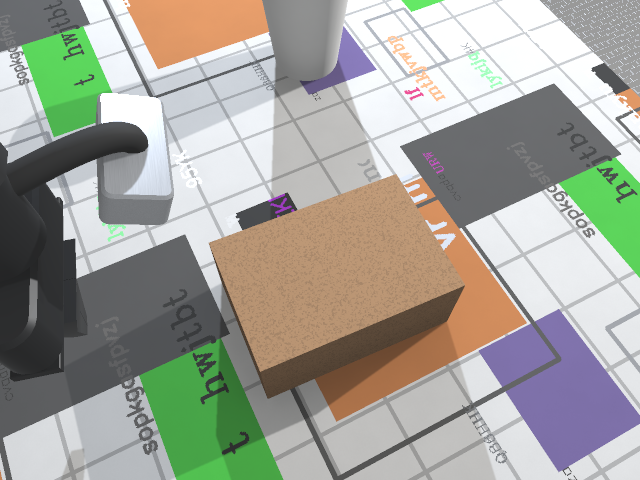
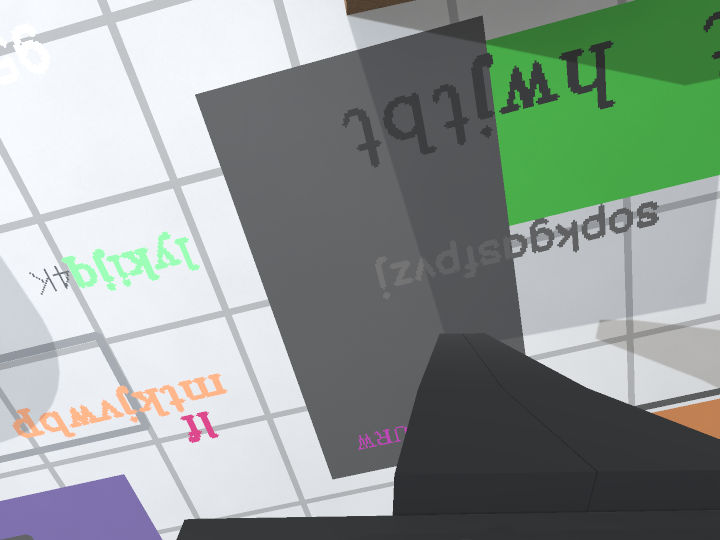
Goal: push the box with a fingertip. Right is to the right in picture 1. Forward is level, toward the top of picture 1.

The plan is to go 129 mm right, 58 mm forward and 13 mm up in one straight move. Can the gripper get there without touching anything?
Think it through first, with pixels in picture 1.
Path of the gripper's tip: [81, 327] to [290, 237]
Height above the table: 39 mm to 51 mm
After 84 mm, a finger hits the box at [210, 248].
Answer: No.
